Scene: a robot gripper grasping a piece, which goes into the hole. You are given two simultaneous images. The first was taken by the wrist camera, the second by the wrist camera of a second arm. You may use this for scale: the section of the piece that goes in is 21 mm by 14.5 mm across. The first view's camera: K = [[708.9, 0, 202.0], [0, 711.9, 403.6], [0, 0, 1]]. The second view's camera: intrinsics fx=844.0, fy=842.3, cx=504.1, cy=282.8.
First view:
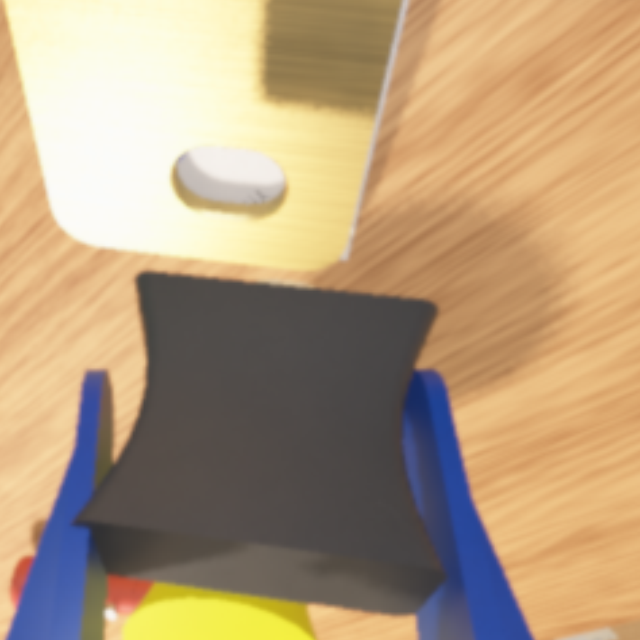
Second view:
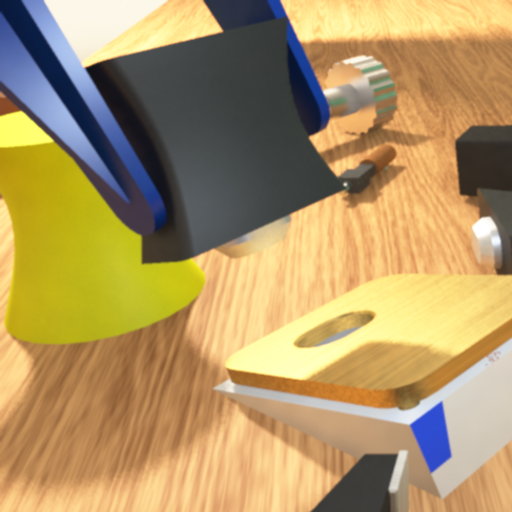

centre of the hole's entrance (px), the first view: (228, 185)
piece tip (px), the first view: (282, 299)
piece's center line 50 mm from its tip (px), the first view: (251, 569)
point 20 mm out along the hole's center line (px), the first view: (212, 255)
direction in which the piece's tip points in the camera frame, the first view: [0.15, -0.84, 0.52]
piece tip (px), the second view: (258, 247)
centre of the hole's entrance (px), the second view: (335, 328)
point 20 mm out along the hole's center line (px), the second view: (312, 260)
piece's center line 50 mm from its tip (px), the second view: (180, 47)
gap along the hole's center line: 0.0290 m
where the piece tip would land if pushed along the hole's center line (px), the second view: (294, 351)
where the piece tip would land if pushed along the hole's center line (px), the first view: (298, 192)
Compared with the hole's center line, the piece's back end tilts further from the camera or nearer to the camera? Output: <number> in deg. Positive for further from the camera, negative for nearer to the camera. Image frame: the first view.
2
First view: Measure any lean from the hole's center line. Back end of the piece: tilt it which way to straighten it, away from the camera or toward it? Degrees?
Toward the camera, 2°
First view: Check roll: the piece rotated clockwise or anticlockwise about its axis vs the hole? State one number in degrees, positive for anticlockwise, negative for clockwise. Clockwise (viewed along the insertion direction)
0
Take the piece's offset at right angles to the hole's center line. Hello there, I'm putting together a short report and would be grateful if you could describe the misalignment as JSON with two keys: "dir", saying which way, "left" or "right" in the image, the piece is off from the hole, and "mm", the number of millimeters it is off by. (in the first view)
{"dir": "right", "mm": 14.2}
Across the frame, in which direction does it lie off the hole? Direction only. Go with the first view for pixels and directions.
right
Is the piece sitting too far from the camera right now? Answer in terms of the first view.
No
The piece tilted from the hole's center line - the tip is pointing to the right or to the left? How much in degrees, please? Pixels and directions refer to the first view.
left, 1°
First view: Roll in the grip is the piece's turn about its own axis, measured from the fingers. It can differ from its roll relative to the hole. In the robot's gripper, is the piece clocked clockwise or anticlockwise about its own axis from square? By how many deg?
anticlockwise, 1°
